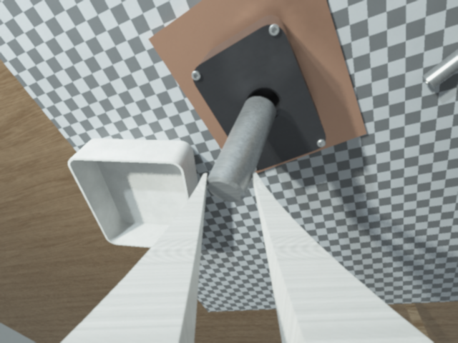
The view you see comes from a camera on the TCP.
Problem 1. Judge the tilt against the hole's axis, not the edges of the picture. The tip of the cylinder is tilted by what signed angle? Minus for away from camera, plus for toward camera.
+17°

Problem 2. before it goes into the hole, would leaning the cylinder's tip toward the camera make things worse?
yes

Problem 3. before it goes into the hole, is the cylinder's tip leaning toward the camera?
yes

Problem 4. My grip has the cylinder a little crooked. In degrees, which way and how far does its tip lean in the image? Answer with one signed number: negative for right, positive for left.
-13°

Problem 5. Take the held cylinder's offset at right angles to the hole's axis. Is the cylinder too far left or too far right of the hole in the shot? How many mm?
Left, 2 mm

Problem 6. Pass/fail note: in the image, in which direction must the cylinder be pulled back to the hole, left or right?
Right
